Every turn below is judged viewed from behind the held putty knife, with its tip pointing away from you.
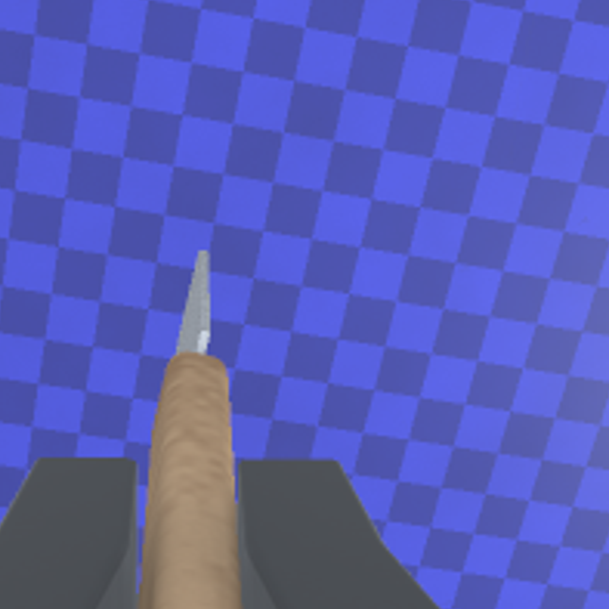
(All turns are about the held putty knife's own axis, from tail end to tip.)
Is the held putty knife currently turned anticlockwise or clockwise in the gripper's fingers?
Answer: Clockwise
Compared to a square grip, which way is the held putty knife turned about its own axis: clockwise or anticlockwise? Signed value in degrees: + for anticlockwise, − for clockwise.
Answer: -12
